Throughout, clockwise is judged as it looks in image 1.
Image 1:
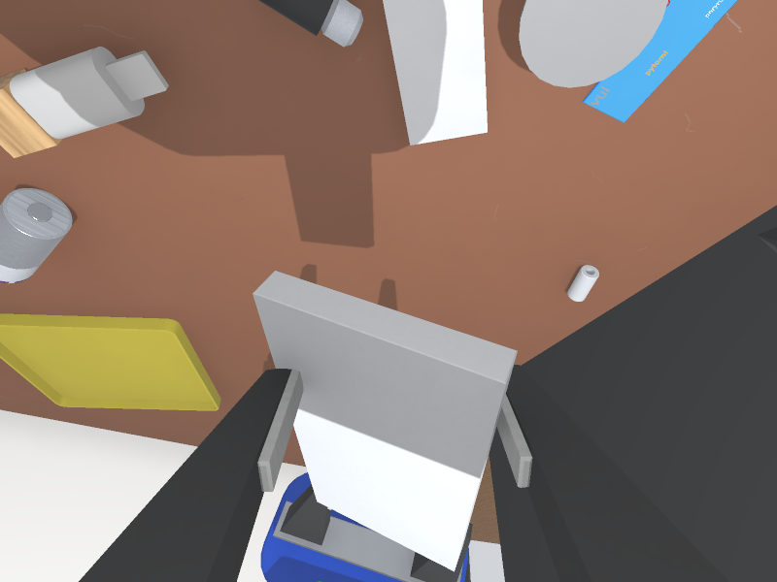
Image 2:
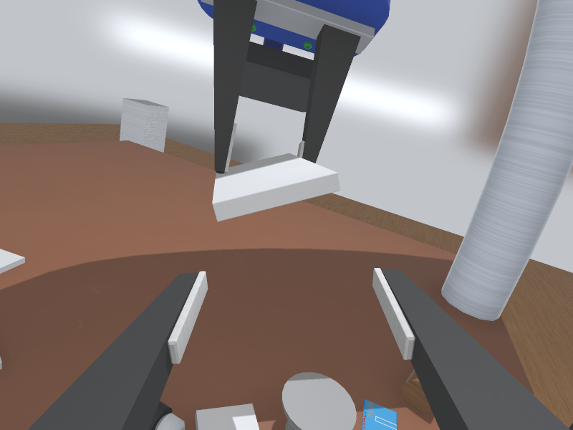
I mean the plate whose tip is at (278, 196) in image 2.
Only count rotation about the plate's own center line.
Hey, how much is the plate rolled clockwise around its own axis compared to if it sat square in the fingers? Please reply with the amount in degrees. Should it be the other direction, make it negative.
+26.1
